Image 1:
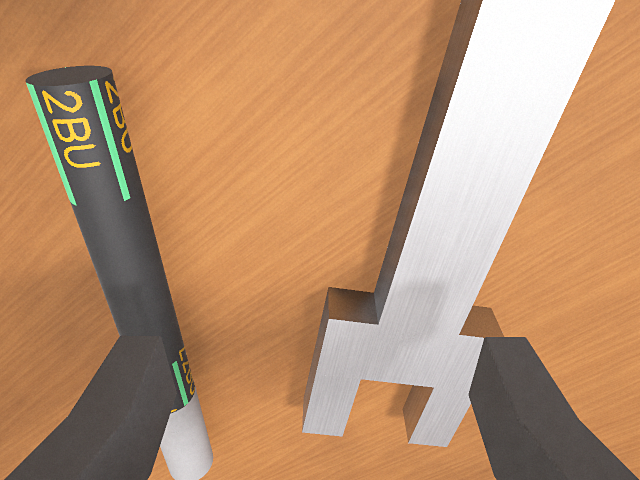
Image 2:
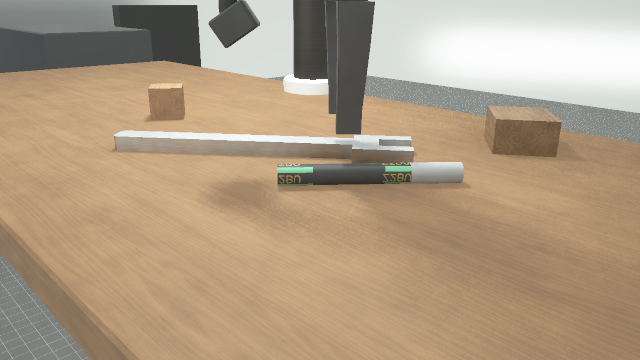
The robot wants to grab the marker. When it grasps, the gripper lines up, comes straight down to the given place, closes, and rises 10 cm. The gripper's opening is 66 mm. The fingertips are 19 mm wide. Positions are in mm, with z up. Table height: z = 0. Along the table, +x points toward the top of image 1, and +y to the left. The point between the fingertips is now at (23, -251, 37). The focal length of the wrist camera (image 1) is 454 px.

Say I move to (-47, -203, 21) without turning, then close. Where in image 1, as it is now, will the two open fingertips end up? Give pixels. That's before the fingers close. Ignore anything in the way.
(77, 472) and (275, 473)

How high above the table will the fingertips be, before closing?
21 mm

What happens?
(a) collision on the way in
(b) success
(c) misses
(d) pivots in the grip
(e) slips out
c

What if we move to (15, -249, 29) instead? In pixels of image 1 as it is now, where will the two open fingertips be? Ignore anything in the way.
(175, 366) and (449, 367)

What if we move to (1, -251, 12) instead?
(208, 352) and (436, 353)
